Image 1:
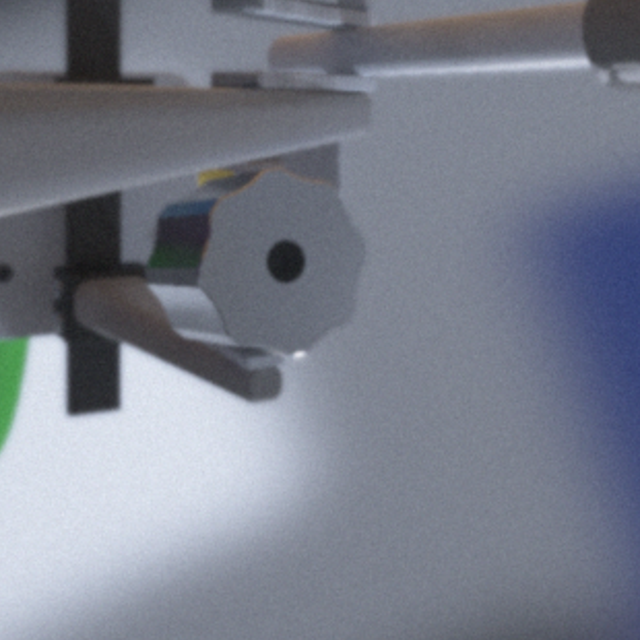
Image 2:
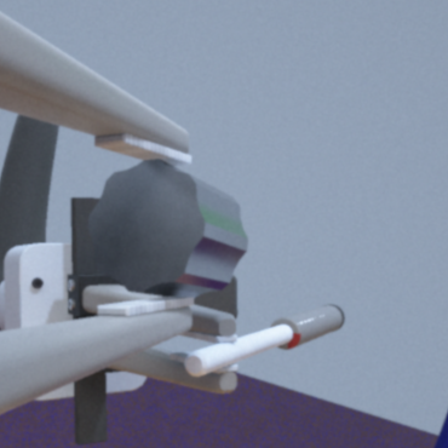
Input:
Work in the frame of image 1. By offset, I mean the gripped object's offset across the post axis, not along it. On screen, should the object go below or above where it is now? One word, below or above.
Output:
above

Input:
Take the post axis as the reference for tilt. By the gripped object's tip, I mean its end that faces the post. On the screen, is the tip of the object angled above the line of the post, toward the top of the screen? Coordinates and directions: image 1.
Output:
Yes

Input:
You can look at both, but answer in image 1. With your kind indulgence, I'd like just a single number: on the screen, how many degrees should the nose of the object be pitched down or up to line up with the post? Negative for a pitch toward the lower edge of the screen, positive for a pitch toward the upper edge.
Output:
-7°

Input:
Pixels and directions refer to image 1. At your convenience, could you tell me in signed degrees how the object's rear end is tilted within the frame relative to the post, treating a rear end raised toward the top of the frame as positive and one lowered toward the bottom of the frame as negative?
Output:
-7°

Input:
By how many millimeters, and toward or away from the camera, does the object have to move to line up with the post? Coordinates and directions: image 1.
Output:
6 mm toward the camera.
